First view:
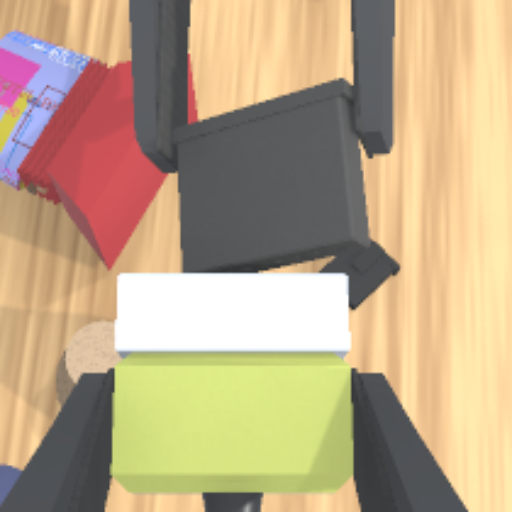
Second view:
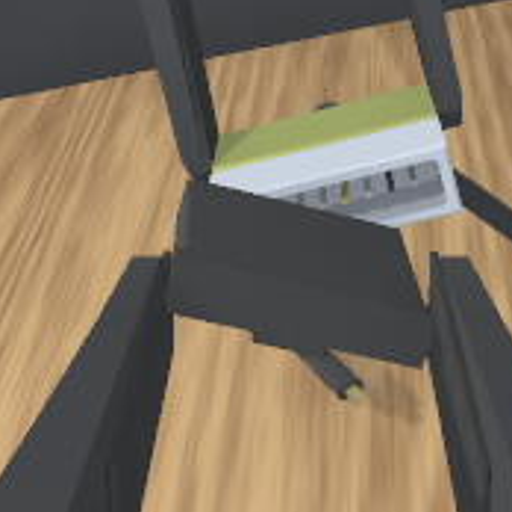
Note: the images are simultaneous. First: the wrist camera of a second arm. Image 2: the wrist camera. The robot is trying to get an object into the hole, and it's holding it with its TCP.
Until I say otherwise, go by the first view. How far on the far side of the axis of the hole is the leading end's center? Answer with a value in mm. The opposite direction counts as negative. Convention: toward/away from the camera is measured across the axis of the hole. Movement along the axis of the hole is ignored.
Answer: 0

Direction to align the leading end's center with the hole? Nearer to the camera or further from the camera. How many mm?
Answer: 0 mm

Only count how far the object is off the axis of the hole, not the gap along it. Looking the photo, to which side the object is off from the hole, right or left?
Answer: Right

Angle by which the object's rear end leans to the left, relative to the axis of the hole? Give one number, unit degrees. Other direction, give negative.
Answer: 3

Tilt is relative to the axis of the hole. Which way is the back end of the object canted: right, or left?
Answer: It's canted left.

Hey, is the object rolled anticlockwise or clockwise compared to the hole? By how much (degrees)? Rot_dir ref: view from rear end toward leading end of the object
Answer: Clockwise, 31°

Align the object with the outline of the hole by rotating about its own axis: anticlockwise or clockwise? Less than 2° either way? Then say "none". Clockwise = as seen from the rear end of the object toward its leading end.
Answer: Anticlockwise

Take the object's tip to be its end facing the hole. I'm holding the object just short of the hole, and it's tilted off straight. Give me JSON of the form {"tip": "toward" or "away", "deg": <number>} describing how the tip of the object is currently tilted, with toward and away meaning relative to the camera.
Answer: {"tip": "toward", "deg": 2}

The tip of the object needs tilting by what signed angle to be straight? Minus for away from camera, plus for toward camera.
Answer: -2°

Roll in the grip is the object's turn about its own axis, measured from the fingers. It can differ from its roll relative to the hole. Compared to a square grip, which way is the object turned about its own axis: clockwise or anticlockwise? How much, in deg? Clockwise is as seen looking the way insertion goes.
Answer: Clockwise, 16°
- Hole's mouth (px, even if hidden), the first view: (232, 280)
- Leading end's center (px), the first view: (273, 263)
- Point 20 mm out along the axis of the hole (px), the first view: (232, 120)
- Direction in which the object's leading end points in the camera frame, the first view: [0.06, 0.94, -0.34]
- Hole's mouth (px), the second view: (334, 208)
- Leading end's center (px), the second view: (289, 224)
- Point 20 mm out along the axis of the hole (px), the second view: (340, 292)
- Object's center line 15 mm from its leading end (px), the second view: (298, 291)
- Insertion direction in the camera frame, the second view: [-0.03, -0.28, 0.96]
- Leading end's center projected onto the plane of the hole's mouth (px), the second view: (289, 216)
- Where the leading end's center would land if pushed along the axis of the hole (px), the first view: (274, 279)

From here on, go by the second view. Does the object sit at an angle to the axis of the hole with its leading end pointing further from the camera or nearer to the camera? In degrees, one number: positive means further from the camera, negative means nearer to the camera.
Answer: -2

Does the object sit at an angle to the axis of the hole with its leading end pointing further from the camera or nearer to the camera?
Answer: Nearer
